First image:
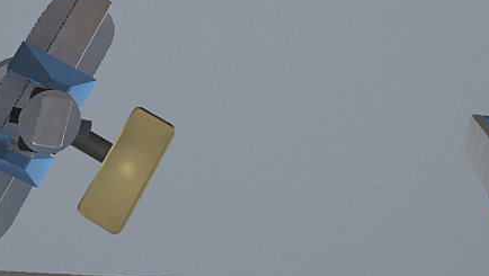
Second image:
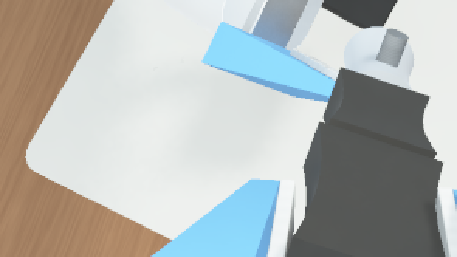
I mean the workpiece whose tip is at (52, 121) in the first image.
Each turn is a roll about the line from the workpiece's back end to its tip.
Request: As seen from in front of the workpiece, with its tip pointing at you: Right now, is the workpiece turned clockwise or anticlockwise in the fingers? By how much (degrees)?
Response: Anticlockwise, 15 degrees
